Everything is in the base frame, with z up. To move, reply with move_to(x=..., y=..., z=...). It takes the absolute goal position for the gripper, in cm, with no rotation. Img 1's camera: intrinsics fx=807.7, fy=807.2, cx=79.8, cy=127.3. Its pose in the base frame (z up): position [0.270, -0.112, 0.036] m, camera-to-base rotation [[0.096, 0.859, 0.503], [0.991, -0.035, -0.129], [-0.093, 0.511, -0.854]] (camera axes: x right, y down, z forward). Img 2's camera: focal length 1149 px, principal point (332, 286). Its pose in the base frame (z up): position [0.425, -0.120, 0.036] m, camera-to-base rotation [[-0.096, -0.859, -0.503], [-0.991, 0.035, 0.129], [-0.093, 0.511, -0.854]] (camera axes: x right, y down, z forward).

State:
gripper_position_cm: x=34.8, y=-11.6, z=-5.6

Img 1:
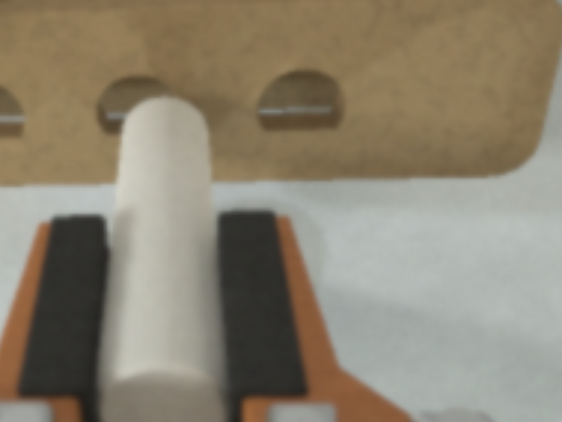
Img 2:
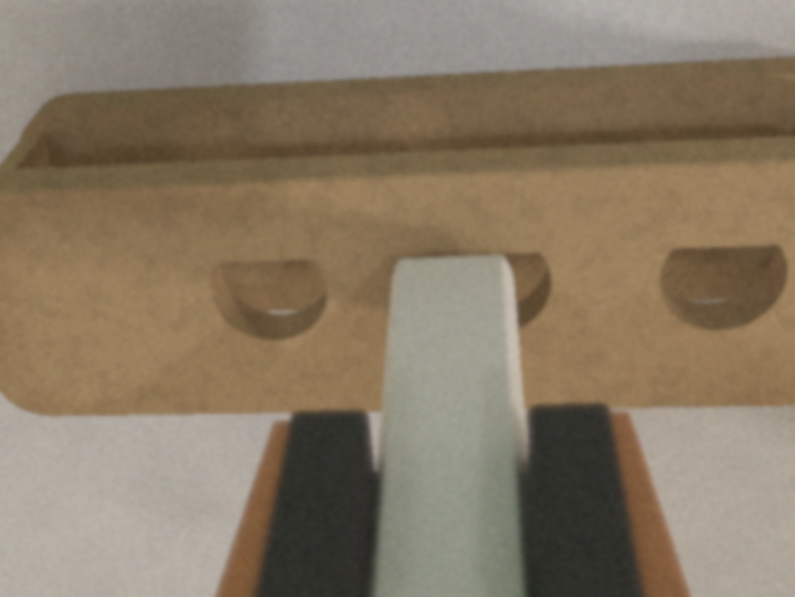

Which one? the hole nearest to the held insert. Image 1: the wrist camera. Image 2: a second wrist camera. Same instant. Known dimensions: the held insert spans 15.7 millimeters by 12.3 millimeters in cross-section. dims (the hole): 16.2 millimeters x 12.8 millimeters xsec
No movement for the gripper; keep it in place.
move_to(x=34.8, y=-11.6, z=-5.6)
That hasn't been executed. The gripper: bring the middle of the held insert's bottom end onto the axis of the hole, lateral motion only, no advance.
move_to(x=34.6, y=-12.1, z=-5.6)
